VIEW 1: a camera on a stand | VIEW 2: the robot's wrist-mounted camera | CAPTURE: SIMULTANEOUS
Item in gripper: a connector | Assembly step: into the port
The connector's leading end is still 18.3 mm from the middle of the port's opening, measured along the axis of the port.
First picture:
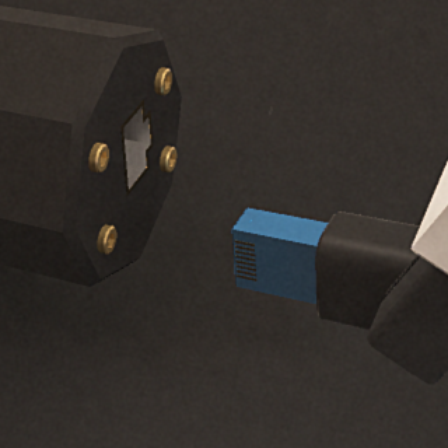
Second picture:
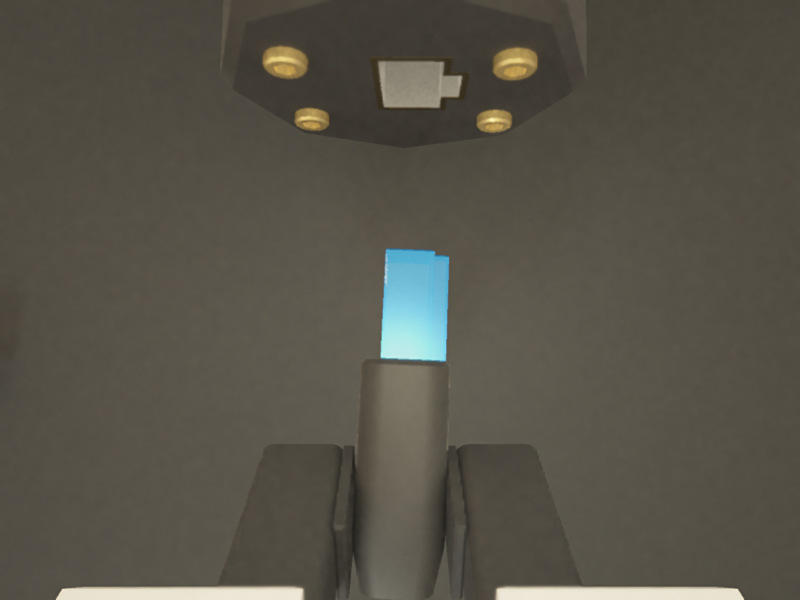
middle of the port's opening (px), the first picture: [135, 148]
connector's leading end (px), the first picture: [240, 247]
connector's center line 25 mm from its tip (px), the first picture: [388, 277]
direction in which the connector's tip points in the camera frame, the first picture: [-0.88, -0.15, 0.46]
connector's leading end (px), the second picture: [409, 256]
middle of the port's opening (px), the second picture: [411, 86]
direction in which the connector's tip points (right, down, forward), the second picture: [0.04, -0.99, 0.11]
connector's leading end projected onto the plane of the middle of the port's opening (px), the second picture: [411, 133]
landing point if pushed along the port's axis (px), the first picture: [141, 224]
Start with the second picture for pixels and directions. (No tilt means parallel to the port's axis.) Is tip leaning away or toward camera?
away
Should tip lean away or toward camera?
toward
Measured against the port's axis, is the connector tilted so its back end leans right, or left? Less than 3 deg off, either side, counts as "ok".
ok
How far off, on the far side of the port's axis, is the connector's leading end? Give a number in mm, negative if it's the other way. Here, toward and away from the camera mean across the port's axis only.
15.8
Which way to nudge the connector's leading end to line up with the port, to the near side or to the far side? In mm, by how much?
near side, 15.8 mm
